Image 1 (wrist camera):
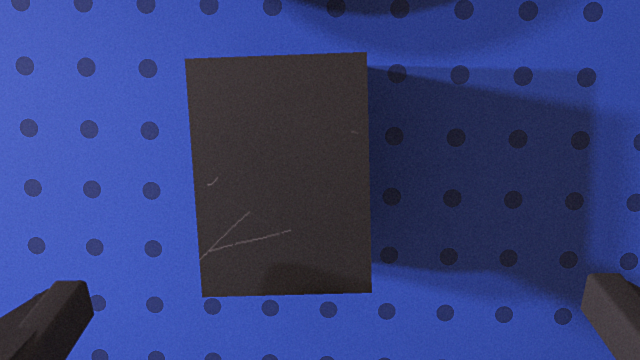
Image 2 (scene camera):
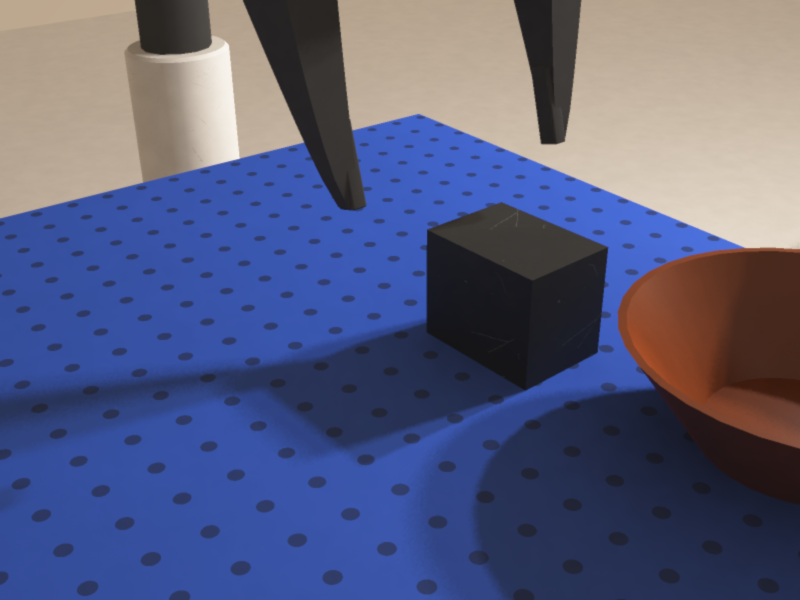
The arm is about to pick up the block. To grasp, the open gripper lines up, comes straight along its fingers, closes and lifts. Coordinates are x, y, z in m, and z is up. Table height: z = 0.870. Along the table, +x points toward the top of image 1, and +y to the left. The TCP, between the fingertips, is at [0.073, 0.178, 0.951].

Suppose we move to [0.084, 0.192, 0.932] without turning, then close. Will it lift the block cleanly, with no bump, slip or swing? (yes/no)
no

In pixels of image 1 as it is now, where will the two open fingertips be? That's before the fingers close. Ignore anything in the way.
[71, 225] and [495, 219]

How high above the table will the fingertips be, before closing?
0.062 m
